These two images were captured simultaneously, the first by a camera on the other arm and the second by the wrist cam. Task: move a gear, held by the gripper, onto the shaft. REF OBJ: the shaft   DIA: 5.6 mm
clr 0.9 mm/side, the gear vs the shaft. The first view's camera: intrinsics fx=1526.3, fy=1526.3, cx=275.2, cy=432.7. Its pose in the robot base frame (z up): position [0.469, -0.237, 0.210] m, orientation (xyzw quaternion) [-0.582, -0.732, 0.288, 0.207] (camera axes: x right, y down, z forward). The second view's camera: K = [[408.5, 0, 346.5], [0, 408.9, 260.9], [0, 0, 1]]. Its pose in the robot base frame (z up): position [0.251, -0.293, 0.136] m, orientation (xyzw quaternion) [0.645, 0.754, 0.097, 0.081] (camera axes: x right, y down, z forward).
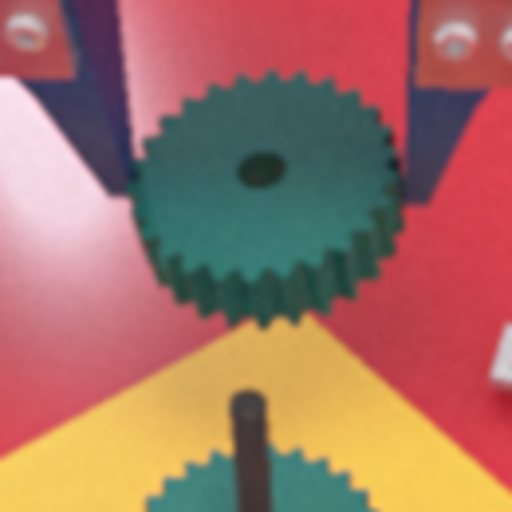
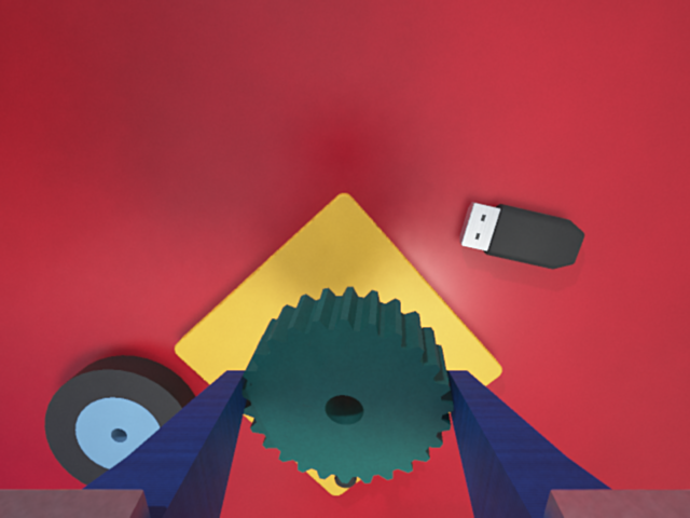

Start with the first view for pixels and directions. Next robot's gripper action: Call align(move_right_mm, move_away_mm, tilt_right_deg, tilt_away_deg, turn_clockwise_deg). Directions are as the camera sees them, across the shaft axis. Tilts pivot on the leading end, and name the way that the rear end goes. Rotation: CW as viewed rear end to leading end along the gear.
align(-5.2, -32.9, 7, 9, 0)
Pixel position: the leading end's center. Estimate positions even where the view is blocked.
[273, 222]
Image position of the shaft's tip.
[247, 400]
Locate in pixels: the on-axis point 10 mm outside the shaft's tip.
[244, 351]
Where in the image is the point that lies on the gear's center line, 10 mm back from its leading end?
[263, 179]
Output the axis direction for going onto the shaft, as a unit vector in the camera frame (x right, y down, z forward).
[0.03, 0.66, 0.75]
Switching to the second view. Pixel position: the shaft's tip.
[345, 480]
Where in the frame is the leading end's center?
[350, 369]
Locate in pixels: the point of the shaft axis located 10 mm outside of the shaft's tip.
[345, 514]
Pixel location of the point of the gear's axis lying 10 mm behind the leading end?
[345, 402]
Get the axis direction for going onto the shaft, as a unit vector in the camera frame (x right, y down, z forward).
[0.00, -0.25, 0.97]
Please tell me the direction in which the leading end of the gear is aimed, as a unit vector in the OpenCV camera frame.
[0.10, -0.41, 0.90]
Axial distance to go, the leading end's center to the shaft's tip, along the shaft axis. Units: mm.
4.6 mm
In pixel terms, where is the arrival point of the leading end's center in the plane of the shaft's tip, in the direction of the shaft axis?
[349, 359]
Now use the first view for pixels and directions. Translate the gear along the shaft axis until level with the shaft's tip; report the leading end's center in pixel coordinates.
[274, 244]
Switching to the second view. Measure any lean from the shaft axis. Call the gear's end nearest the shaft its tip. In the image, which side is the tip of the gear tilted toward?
Right
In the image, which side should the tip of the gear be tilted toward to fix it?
Left
